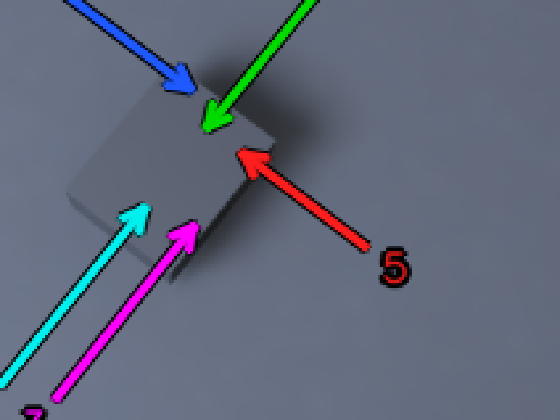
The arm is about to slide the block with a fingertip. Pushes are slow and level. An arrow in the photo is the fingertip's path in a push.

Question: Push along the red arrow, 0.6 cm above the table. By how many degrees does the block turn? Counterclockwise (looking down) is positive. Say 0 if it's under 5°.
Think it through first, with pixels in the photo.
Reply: The push goes from (365, 246) to (243, 153).
In the photo, it goes mostly left.
The center of mass is at (170, 174).
The push's line passes above the center of mass.
Pushing left, above the center of mass, turns it counterclockwise.
Answer: 46
